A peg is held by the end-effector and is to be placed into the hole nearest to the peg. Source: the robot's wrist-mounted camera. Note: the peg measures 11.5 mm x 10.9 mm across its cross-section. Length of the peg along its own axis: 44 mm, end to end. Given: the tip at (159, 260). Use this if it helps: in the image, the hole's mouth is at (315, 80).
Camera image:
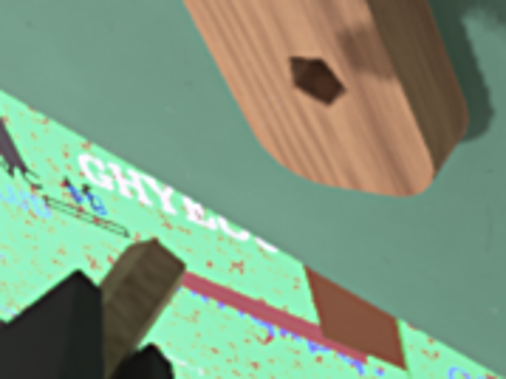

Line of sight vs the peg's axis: 57°
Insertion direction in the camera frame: [0.58, -0.73, 0.37]
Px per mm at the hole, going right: 5.6
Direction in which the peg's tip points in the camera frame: [0.52, -0.68, 0.53]
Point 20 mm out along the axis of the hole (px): (255, 159)
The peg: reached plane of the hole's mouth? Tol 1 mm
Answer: No
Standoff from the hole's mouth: 44.5 mm
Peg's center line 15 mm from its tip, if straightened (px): (107, 328)
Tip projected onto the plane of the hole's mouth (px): (298, 80)
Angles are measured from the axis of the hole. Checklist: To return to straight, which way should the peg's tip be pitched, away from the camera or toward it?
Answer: The tip should be pitched 10° toward the camera.
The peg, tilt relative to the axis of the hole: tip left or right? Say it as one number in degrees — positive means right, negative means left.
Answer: -2
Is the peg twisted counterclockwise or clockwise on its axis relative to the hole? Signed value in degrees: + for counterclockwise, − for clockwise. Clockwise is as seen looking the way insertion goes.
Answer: 18
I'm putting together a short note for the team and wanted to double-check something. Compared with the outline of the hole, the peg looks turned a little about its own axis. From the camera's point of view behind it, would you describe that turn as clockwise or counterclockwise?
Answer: Counterclockwise
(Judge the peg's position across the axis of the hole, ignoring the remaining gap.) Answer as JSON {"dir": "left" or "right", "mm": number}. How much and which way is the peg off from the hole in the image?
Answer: {"dir": "left", "mm": 2.4}
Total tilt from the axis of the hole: 10°
